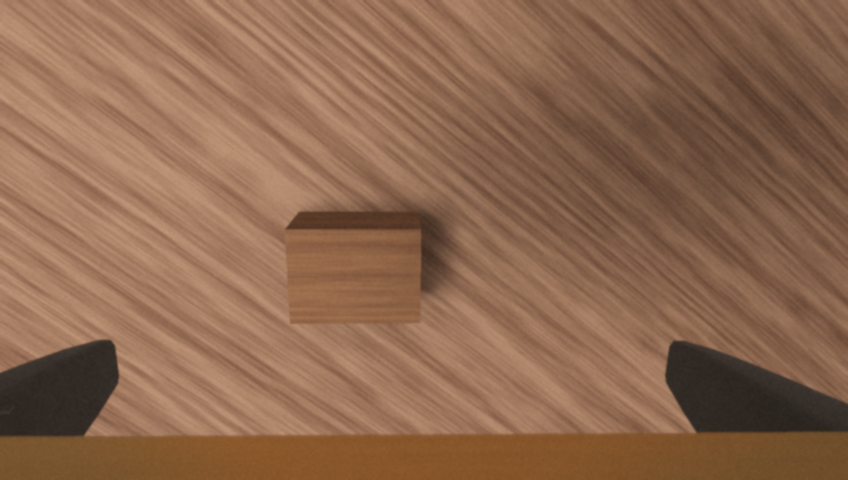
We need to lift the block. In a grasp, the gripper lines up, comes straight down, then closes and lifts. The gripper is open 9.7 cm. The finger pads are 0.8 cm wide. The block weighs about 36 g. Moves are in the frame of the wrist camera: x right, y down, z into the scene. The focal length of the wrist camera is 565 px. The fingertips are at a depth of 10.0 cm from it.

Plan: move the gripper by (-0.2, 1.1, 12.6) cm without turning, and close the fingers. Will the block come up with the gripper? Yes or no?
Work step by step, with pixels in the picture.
Open fingertips: (285, 319) and (528, 320)
Their height above the table: 2.8 cm
Way in: clear.
The fingers overlap it by 0.4 cm from their tips.
They meet a corner or a slope.
That's too steep for friction to hold.
Answer: No
